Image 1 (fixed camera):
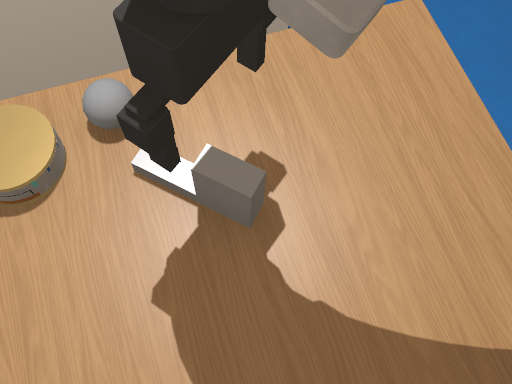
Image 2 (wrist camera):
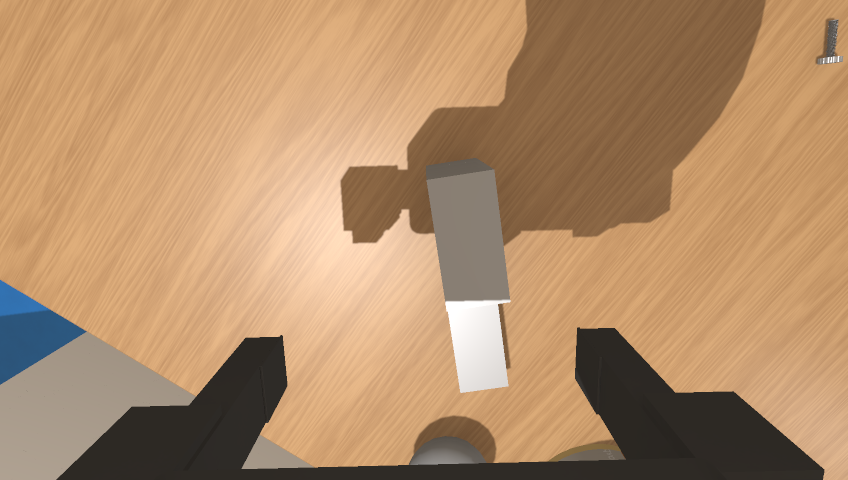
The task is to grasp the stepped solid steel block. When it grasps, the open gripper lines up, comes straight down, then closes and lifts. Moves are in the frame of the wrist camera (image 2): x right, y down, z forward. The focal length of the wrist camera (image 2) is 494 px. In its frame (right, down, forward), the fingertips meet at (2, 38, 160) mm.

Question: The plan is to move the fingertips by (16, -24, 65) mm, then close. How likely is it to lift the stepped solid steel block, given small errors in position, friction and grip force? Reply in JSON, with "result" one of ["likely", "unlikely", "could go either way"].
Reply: {"result": "likely"}

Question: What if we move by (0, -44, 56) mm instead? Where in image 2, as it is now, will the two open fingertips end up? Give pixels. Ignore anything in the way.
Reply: (321, 227) and (536, 221)

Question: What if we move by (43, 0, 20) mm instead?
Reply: (418, 347) and (676, 340)

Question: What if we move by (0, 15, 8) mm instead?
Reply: (291, 398) and (568, 391)

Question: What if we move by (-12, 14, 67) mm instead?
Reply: (299, 354) and (503, 349)

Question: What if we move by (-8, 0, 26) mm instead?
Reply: (283, 343) and (532, 336)

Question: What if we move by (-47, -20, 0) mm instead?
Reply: (140, 298) and (430, 290)

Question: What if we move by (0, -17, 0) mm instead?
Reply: (285, 308) and (575, 300)

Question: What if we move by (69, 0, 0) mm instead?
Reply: (498, 360) and (789, 353)
